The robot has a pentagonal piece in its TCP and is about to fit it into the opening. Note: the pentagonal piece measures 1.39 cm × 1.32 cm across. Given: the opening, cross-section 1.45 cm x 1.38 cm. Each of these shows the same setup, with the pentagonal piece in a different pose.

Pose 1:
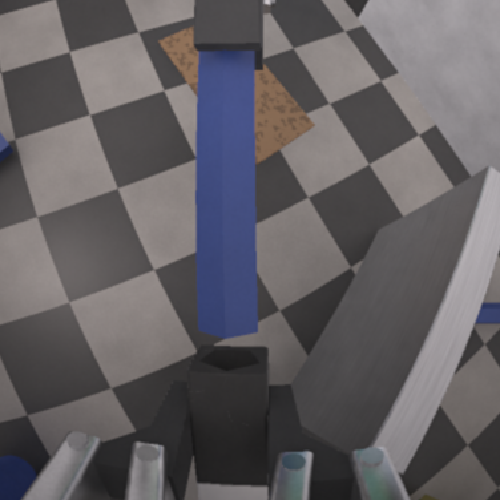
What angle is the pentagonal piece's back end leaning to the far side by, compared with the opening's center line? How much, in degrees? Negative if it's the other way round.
0

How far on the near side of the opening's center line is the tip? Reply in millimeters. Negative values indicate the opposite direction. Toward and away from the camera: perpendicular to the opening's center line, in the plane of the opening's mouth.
0.0

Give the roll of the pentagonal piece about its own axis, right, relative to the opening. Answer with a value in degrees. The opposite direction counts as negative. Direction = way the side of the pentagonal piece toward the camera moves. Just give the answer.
0

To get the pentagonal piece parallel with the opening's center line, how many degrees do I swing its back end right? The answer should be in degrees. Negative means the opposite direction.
0
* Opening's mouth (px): [230, 358]
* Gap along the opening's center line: 8.3 mm

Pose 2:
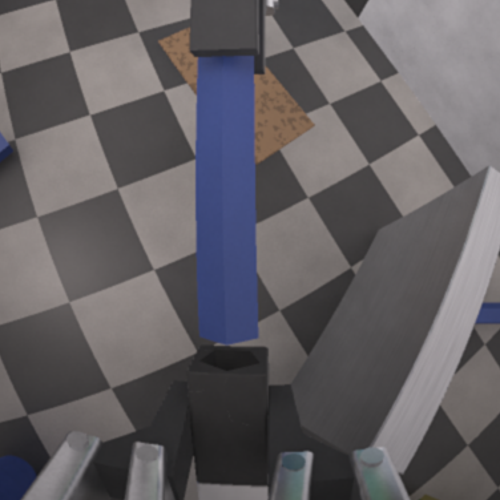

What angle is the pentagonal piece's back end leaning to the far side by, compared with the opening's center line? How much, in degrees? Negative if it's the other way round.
-1

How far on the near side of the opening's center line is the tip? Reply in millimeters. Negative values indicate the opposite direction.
-0.2

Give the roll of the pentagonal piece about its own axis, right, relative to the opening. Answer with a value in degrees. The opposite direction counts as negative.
0

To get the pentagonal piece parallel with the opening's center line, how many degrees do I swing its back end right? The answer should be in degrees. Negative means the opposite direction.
0
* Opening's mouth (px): [230, 358]
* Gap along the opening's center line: 6.7 mm

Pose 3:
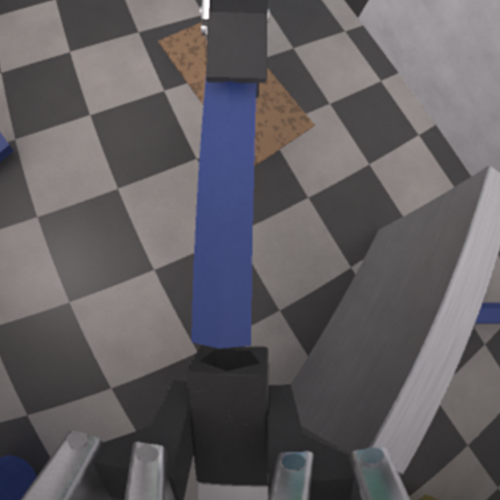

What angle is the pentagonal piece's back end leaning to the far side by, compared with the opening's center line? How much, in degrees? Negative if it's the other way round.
10

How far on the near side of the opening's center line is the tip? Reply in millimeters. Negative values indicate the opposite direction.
0.4

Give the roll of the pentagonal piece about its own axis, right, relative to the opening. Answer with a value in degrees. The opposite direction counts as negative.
2

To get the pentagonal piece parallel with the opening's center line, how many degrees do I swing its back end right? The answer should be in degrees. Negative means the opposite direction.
-3
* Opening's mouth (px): [230, 358]
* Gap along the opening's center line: 4.7 mm
